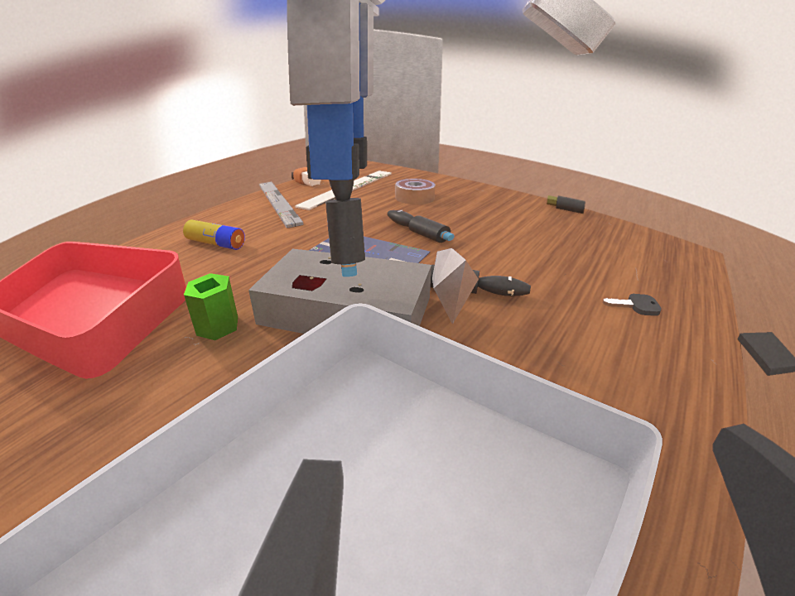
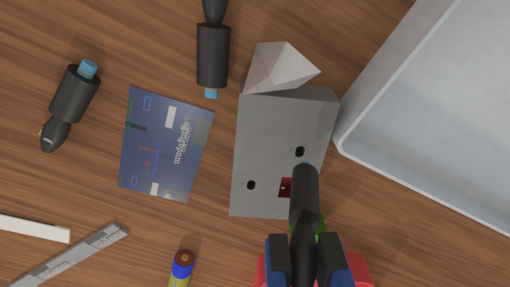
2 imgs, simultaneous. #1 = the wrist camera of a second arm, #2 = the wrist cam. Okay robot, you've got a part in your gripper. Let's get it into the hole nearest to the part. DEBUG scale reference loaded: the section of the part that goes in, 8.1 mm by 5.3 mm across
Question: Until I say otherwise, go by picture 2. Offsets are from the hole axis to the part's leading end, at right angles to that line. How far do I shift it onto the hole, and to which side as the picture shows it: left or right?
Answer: 1.1 mm to the left
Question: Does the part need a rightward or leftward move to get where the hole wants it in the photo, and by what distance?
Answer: Leftward, 1.1 mm
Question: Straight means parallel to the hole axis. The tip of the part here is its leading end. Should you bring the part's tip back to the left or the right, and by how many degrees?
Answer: The left, 12°
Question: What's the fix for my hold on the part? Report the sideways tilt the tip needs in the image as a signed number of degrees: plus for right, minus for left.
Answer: -12°
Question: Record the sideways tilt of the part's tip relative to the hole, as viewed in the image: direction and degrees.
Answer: Right, 12°
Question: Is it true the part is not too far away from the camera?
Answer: No
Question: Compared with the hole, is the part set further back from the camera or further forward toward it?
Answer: Further back
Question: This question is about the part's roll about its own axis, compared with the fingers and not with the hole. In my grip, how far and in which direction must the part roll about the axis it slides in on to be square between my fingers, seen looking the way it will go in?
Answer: 17° clockwise
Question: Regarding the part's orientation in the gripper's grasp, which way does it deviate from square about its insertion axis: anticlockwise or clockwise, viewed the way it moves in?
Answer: Anticlockwise
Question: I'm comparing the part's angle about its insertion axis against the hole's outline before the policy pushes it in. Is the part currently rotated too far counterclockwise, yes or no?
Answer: Yes.
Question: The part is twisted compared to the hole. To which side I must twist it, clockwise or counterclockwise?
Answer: Clockwise
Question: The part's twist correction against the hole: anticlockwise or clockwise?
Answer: The twist correction is clockwise.
